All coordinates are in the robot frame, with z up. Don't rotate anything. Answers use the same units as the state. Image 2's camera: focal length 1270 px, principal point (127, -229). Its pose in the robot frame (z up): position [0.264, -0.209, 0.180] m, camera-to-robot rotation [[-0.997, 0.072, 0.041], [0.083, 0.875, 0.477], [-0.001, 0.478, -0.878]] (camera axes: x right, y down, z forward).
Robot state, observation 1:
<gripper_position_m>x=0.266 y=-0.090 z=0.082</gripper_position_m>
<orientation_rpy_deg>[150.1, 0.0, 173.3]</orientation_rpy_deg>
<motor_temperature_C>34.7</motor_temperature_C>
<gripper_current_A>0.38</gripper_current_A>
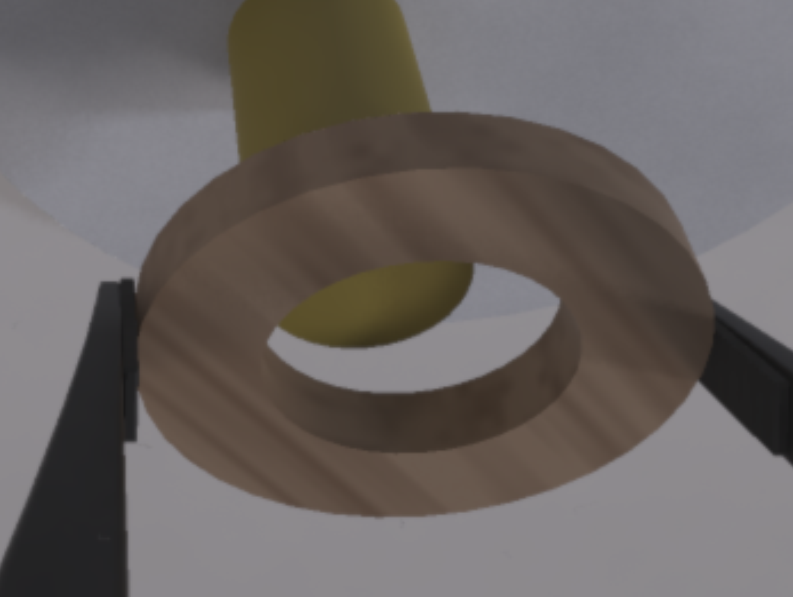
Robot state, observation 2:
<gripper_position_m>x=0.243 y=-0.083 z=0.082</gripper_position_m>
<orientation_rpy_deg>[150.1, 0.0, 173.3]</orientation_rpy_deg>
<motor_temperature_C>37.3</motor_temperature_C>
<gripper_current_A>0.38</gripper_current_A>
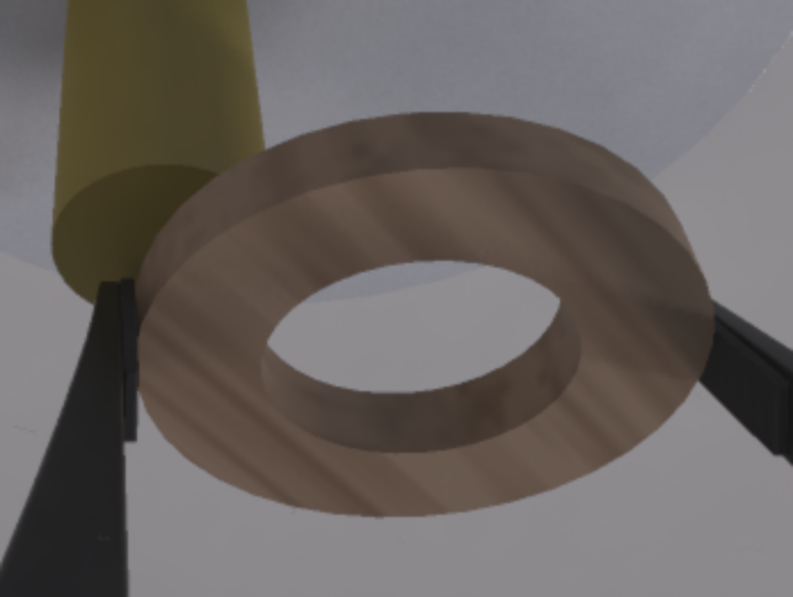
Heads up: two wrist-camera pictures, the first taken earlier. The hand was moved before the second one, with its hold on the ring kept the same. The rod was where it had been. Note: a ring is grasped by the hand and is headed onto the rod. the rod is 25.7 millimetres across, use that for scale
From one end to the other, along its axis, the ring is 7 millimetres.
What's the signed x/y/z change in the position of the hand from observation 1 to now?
x=-0.023 y=0.007 z=0.000
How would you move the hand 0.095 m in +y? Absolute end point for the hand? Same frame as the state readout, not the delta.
x=0.243 y=0.012 z=0.082
